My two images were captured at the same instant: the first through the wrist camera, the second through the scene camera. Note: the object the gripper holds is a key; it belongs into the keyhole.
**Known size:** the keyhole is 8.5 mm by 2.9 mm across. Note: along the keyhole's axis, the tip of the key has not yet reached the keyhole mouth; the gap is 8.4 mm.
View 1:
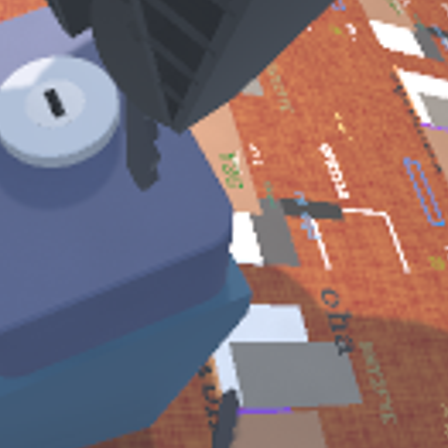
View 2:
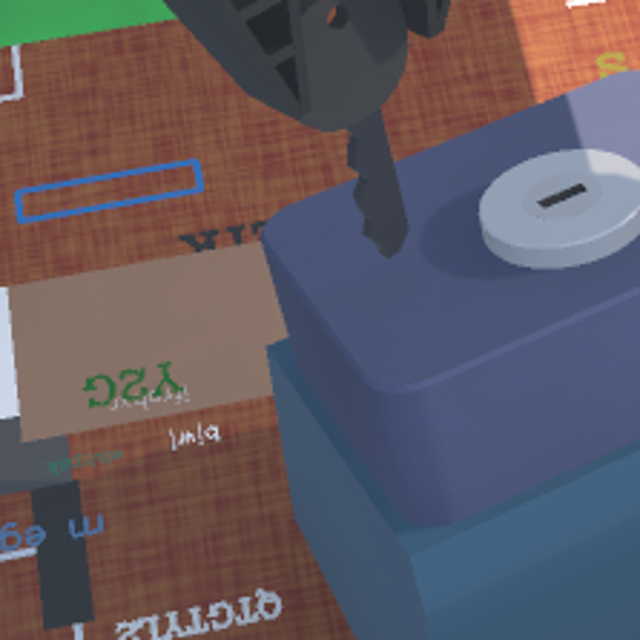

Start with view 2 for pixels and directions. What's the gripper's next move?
Turn the key 17 degrees clockwise, as seen from its tail end. Move the key 30 mm right and 18 mm away from the camera. Then push it straight in.
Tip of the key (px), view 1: (144, 185)
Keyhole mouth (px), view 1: (54, 103)
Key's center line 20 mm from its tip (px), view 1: (143, 124)
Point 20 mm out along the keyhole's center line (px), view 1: (42, 45)
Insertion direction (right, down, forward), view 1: [0.03, 0.42, 0.91]
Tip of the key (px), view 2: (390, 252)
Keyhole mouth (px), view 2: (562, 196)
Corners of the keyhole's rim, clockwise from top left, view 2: (536, 201), (581, 183), (588, 190), (543, 209)
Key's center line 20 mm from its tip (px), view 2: (365, 151)
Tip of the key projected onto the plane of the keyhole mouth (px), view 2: (400, 294)
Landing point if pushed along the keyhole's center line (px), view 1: (145, 206)
